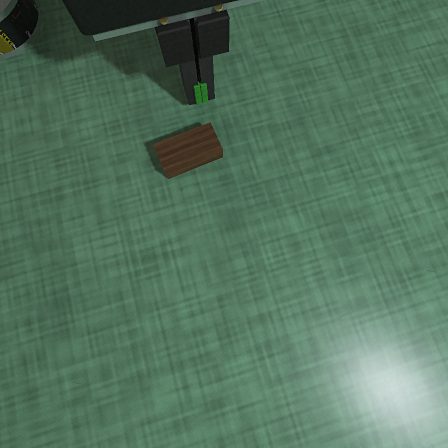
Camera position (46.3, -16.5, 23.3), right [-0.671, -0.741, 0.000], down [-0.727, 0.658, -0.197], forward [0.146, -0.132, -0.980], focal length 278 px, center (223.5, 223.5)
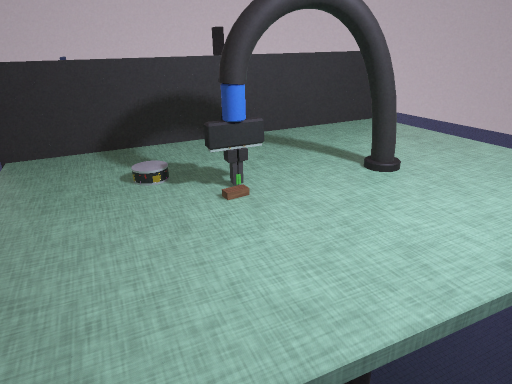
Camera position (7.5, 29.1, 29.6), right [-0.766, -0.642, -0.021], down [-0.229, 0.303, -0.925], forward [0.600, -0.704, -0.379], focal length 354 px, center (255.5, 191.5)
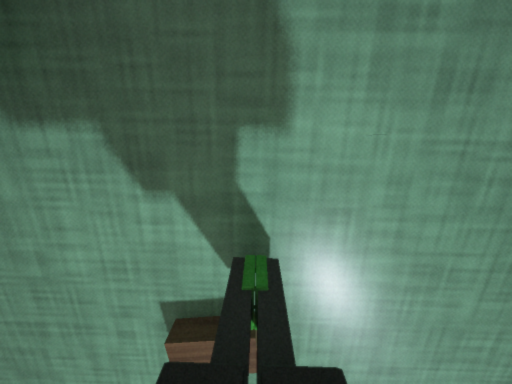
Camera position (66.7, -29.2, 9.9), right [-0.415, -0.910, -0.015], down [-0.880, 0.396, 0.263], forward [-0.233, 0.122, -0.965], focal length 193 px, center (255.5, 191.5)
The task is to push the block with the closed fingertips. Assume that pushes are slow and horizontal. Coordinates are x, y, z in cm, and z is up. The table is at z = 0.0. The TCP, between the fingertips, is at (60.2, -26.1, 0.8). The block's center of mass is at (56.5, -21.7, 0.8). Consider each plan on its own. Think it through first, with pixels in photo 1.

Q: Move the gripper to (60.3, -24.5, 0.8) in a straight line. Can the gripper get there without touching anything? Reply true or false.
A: Path of the gripper's tip: (199, 92) to (185, 102)
Height above the table: 0.8 cm to 0.8 cm
Nothing is in the way.
Answer: true

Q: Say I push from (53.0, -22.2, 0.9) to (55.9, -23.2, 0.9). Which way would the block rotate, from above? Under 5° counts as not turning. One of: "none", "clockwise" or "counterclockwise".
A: Center of mass: (189, 151)
Path: (220, 175) to (206, 144)
Looking along the push, its line passes 1.6 cm right of the center of mass.
Pushing on the right turns it counterclockwise.
Answer: counterclockwise

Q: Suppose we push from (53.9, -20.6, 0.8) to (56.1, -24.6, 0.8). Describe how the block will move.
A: Center of mass: (189, 151)
Path: (199, 180) to (217, 133)
Looking along the push, its line passes 1.8 cm right of the center of mass.
Pushing on the right turns it counterclockwise.
Answer: It slides, and turns counterclockwise by about 30° (seen from above).

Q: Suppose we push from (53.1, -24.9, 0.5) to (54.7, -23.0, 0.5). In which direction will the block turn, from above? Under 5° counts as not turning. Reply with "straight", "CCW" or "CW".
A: Center of mass: (189, 151)
Path: (242, 156) to (213, 156)
Looking along the push, its line passes 0.4 cm left of the center of mass.
That leaves almost no lever to turn it.
Answer: straight

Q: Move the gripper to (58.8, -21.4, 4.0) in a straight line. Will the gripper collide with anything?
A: Path of the gripper's tip: (199, 92) to (162, 113)
Height above the table: 0.8 cm to 4.0 cm
Nothing is in the way.
Answer: No.
